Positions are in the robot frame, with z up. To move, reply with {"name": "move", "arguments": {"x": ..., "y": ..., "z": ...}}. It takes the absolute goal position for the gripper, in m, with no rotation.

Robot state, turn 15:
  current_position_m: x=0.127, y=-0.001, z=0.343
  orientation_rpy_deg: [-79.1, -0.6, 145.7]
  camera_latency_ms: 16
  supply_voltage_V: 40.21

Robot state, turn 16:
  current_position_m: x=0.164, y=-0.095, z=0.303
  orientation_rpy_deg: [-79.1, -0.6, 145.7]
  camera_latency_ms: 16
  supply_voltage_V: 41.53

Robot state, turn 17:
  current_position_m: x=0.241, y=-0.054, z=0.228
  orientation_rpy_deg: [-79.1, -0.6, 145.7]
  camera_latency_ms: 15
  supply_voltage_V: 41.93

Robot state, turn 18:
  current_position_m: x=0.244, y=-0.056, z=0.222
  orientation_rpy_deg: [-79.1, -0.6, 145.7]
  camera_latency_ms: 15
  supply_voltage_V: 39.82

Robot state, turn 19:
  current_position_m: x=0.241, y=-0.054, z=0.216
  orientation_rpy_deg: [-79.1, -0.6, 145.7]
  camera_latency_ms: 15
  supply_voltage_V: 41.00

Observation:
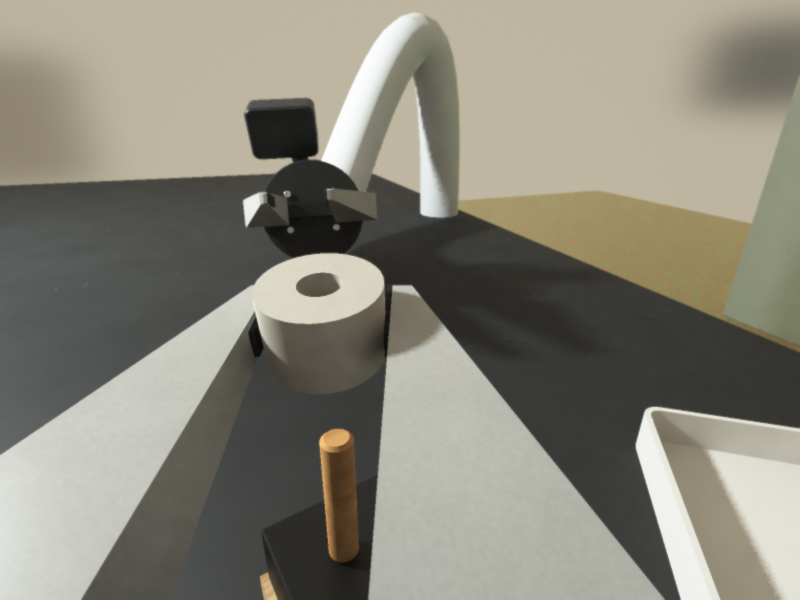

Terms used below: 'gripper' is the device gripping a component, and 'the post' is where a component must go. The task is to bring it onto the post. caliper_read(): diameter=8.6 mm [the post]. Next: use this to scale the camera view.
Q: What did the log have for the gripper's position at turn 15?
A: x=0.127, y=-0.001, z=0.343
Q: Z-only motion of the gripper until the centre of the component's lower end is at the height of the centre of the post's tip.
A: {"name": "move", "arguments": {"x": 0.241, "y": -0.054, "z": 0.189}}
